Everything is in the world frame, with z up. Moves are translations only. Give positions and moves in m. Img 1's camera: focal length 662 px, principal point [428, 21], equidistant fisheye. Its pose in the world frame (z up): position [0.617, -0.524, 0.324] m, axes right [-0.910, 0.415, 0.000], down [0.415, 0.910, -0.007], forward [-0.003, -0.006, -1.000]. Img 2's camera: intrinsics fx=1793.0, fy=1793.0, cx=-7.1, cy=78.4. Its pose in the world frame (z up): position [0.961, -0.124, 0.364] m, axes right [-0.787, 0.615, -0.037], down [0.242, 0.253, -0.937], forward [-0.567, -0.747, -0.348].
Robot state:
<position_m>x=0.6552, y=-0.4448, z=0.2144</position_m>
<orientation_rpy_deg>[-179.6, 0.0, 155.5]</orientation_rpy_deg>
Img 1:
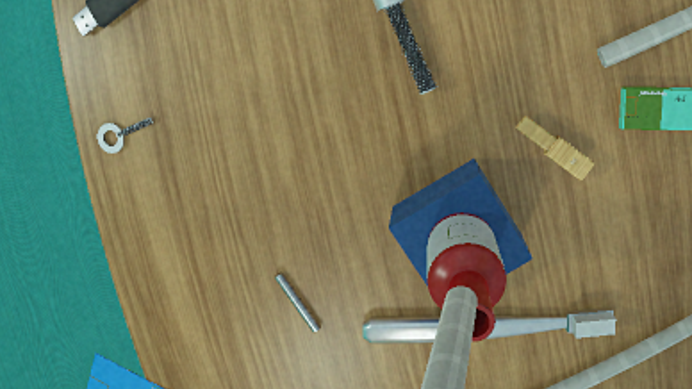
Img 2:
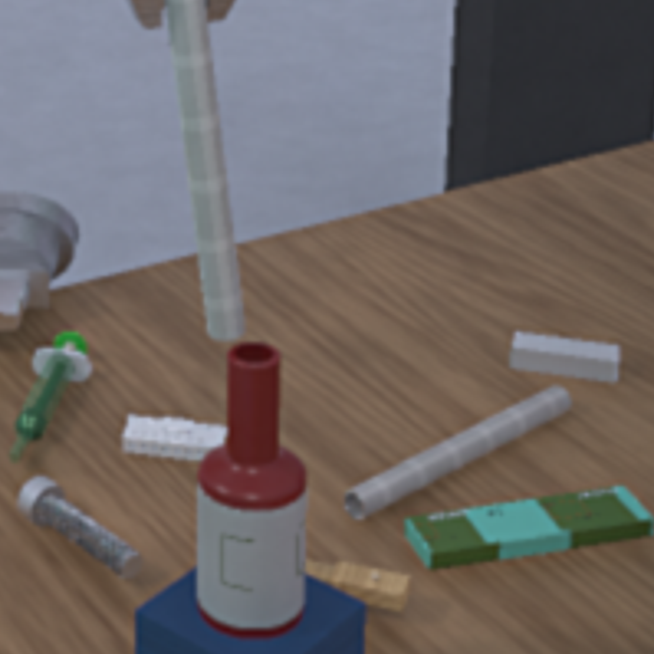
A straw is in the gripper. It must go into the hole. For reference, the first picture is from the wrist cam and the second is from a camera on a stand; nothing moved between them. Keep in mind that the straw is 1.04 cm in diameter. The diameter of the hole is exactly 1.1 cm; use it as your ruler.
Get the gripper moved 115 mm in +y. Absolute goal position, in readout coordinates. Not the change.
x=0.6552, y=-0.3298, z=0.2144
